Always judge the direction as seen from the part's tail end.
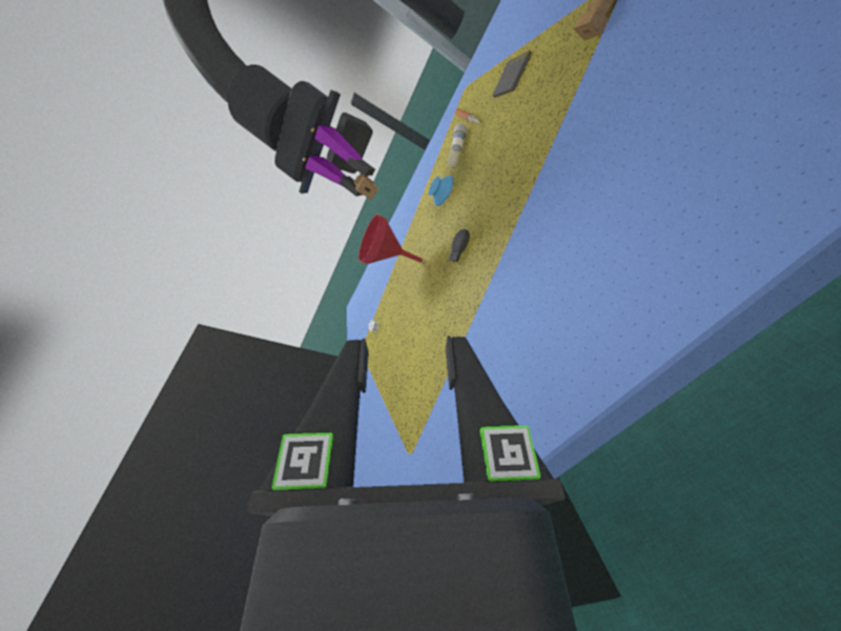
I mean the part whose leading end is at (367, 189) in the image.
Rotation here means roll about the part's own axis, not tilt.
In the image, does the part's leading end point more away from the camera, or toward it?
toward

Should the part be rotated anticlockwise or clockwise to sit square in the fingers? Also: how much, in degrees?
clockwise, 10°
